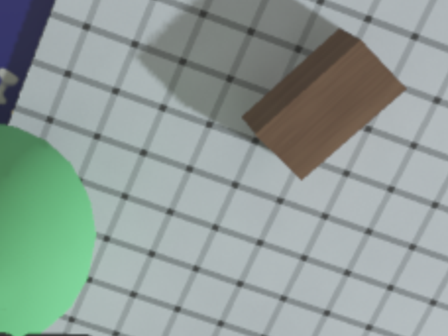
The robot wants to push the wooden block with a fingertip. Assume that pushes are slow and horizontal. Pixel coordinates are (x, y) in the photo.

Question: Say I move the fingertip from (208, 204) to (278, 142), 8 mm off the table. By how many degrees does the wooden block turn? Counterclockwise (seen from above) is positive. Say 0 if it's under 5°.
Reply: 0
